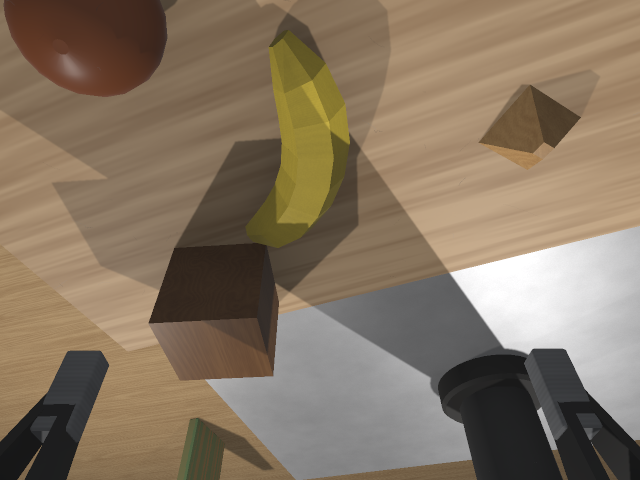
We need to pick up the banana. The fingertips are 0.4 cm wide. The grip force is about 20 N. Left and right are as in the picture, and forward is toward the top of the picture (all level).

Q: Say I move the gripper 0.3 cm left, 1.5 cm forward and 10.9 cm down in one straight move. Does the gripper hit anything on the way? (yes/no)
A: no

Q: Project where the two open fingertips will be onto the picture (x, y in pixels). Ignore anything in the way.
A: (180, 103) and (438, 103)

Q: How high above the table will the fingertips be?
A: 3.4 cm

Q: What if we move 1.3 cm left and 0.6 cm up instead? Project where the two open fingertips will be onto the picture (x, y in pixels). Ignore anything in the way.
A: (42, 378) and (480, 376)

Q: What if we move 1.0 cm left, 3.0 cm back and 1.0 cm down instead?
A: (119, 383) and (454, 381)

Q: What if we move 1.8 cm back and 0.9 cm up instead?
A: (116, 424) and (517, 422)

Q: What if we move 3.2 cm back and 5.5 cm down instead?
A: (182, 279) and (451, 279)
